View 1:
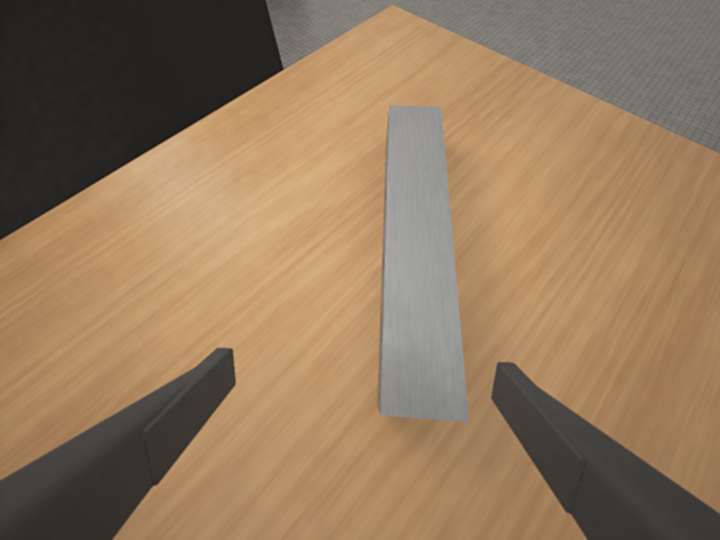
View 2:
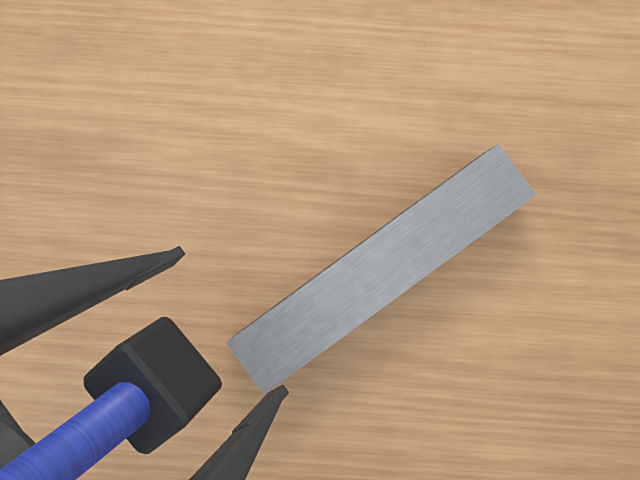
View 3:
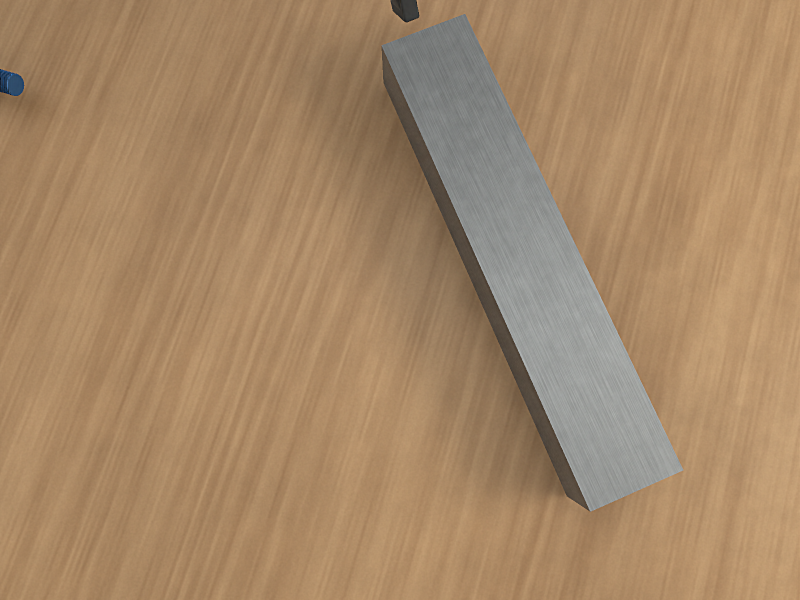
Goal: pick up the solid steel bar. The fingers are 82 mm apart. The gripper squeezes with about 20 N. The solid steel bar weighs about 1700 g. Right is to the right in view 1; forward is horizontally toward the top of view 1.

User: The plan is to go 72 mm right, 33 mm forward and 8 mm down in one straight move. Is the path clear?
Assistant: Yes
